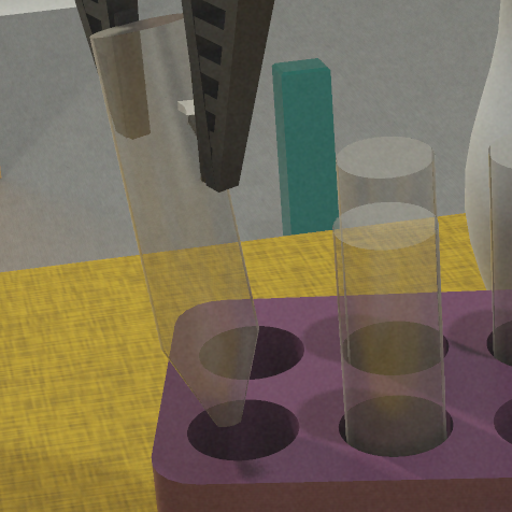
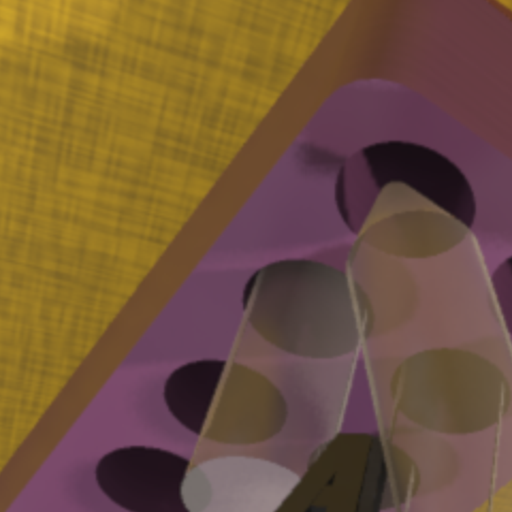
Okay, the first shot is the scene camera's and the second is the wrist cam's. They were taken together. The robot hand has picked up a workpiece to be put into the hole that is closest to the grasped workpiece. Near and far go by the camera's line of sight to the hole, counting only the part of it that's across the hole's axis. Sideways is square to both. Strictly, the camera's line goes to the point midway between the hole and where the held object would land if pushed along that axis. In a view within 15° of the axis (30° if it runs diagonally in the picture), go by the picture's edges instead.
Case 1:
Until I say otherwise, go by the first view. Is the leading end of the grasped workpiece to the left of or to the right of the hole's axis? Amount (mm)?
3 mm left
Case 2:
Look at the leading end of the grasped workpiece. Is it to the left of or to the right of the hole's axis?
Left
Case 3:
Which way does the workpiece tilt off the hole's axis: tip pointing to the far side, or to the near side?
Near side
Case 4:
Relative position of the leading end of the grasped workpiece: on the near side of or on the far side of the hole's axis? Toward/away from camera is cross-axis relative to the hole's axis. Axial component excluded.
Near side
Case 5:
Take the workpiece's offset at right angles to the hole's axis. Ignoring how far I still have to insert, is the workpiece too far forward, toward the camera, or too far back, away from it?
It's too far forward.
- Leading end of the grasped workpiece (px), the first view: [228, 422]
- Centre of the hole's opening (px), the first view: [243, 429]
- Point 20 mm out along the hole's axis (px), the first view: [234, 339]
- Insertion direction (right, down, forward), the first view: [0.11, 0.89, 0.45]
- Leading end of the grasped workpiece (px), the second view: [395, 195]
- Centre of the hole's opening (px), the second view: [405, 202]
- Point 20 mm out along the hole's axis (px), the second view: [387, 281]
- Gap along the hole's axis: 3 mm
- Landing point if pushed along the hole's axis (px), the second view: [398, 182]
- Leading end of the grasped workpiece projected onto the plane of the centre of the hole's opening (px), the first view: [230, 437]
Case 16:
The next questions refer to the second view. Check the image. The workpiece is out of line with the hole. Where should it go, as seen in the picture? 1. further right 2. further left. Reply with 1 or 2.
1
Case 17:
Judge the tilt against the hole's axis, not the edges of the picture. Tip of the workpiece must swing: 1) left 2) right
2
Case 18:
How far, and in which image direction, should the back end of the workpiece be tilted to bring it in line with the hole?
16° to the left
